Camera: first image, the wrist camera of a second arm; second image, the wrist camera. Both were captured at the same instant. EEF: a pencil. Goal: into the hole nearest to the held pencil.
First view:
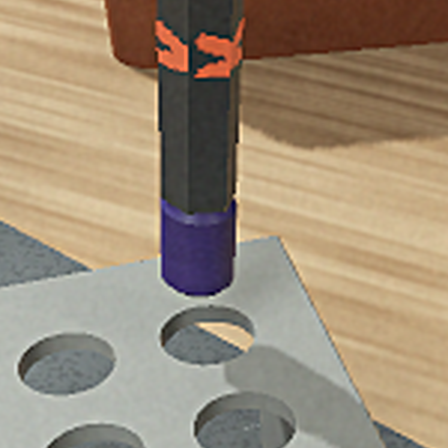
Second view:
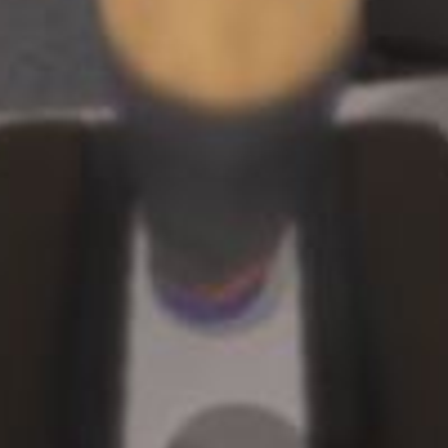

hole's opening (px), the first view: (207, 334)
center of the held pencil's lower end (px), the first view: (197, 281)
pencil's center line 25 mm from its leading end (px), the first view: (200, 51)
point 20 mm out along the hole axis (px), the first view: (189, 173)
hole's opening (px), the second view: (218, 267)
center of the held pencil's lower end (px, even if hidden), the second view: (208, 272)
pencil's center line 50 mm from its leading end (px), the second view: (215, 171)
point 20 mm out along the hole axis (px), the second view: (219, 269)
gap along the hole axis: 7 mm
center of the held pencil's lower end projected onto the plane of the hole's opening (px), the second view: (208, 271)
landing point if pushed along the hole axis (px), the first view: (203, 331)

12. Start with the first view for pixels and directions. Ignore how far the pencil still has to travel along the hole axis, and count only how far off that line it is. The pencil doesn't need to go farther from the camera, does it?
No, it doesn't.

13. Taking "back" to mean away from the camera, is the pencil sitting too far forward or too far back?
too far back

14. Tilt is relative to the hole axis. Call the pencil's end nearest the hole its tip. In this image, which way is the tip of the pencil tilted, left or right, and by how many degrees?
Left, 6 degrees

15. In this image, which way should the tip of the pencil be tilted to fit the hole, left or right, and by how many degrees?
Right, 6 degrees
